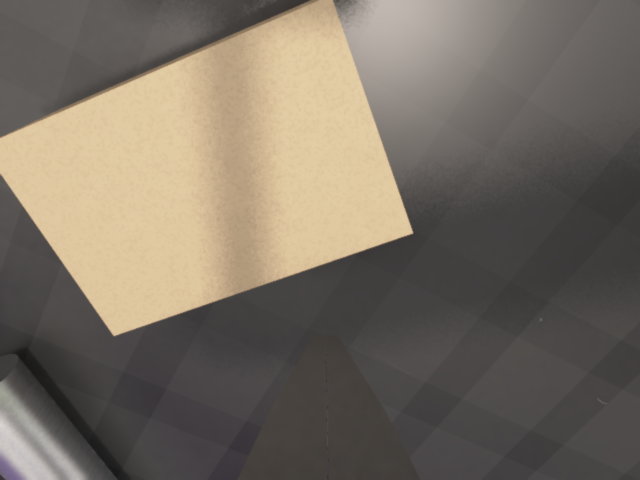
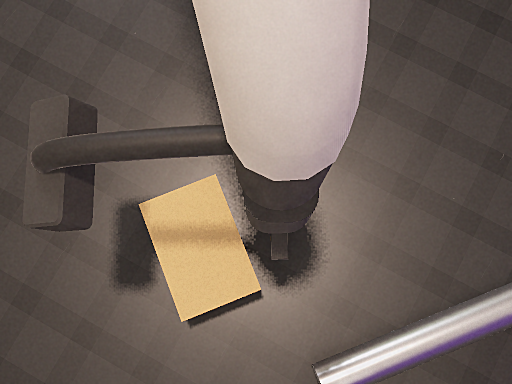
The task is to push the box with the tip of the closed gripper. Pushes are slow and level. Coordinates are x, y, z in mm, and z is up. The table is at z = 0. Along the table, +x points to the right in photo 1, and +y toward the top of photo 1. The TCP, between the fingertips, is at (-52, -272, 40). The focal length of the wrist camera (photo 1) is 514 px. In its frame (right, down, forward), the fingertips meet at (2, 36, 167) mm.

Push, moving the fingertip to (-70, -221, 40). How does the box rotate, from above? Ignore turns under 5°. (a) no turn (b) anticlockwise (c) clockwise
b

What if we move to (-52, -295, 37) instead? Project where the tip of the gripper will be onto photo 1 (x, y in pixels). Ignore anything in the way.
(325, 400)

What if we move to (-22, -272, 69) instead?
(437, 418)

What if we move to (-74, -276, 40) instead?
(259, 361)

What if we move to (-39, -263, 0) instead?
(358, 267)
